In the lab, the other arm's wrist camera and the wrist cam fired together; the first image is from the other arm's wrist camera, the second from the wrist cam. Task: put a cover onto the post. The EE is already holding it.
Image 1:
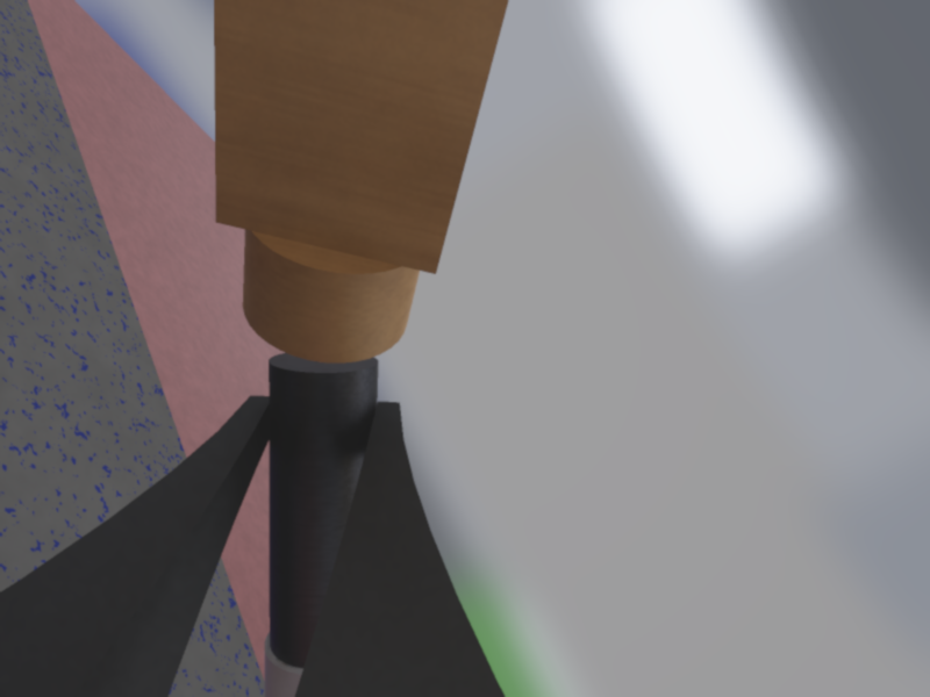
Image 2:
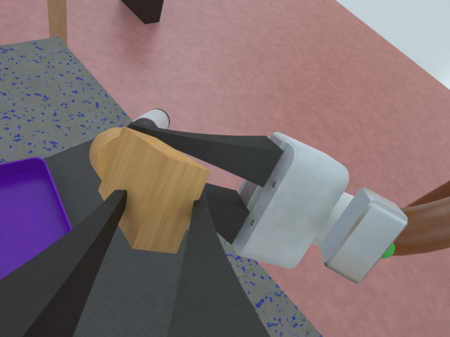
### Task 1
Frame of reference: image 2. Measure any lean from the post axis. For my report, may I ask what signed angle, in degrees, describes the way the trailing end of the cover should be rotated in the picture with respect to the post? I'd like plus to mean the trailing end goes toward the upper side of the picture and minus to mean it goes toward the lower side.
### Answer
+3°

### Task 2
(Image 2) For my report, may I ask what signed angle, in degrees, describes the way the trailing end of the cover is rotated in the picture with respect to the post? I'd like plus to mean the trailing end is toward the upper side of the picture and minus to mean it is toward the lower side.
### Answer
-3°

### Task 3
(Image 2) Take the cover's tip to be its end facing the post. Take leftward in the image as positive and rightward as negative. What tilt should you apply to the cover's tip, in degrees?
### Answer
-31°

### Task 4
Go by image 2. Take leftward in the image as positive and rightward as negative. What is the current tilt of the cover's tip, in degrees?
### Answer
31°

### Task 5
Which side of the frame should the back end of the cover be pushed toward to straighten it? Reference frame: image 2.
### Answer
Left
